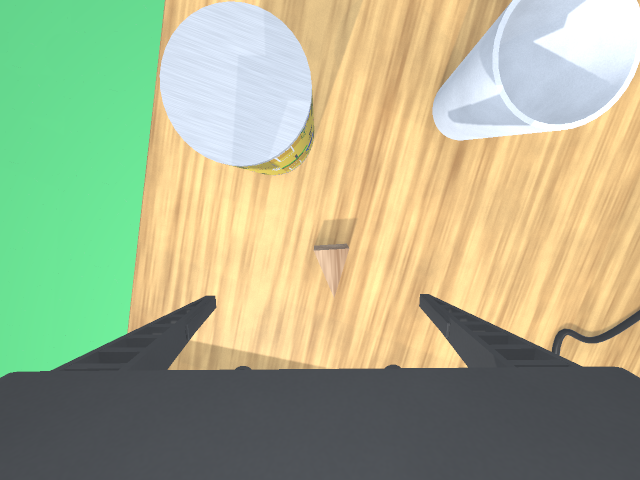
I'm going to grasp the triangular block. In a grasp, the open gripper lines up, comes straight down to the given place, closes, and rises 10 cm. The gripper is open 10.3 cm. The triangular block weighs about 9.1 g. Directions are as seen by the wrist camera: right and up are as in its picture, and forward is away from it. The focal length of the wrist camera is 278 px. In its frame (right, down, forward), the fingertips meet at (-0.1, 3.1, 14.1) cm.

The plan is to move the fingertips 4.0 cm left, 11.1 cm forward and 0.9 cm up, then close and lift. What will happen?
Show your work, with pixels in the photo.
Open fingertips: (217, 264) and (331, 264)
Their height above the table: 1.4 cm
Way in: a finger hits the triangular block at (333, 269).
Answer: A finger hits the triangular block on the way in.

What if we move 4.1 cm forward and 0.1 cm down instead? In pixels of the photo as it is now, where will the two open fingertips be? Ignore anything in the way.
(239, 289) and (397, 288)

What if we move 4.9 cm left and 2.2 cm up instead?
(119, 258) and (323, 257)
